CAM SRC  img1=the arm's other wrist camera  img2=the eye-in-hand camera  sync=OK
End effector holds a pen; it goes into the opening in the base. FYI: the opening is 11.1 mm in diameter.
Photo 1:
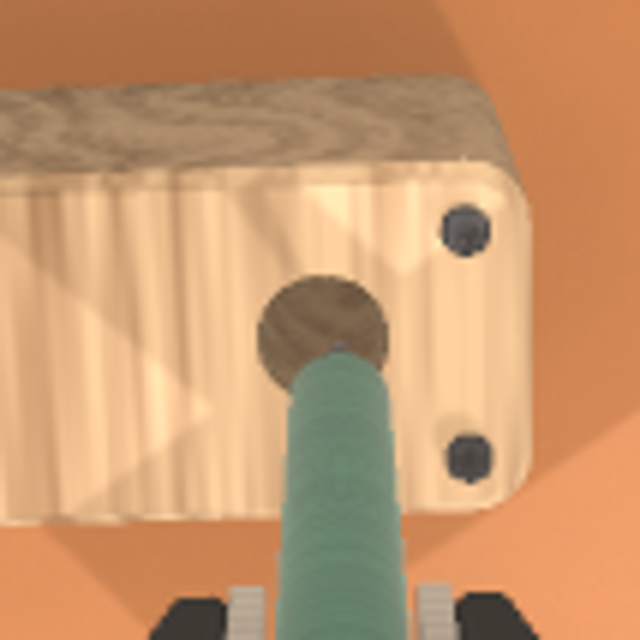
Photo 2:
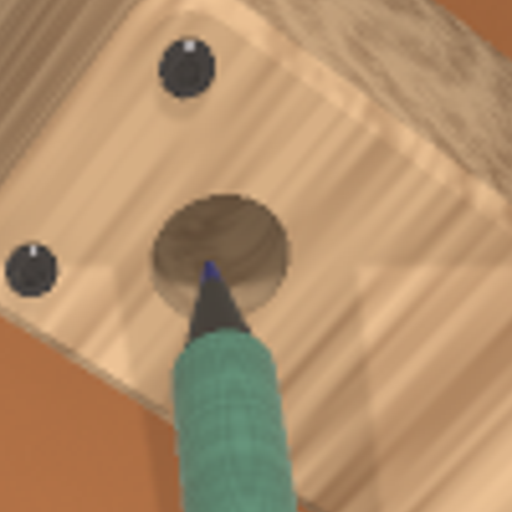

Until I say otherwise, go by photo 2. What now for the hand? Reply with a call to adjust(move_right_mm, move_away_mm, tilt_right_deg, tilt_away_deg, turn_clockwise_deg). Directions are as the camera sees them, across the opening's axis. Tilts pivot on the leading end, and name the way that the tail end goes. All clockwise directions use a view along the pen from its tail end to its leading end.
adjust(0.8, 1.0, 1, -1, 0)

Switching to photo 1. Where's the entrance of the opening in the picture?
x=323, y=339

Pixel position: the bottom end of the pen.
x=339, y=347

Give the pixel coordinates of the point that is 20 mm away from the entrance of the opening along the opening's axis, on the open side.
x=322, y=414

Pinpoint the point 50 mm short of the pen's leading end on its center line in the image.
x=341, y=553

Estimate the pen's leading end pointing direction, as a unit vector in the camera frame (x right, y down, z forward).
[0.01, -0.29, 0.96]

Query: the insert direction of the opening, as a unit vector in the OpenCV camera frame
[0.01, -0.32, 0.95]

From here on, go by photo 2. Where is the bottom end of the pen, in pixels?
x=209, y=264

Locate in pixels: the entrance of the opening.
x=219, y=260

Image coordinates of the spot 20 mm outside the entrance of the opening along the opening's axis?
x=242, y=392

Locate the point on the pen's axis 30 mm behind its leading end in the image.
x=236, y=484

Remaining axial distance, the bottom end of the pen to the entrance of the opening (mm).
2.2 mm

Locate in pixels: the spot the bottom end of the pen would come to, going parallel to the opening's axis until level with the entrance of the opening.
x=207, y=250

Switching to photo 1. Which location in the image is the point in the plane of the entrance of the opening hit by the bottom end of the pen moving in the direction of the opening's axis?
x=339, y=339
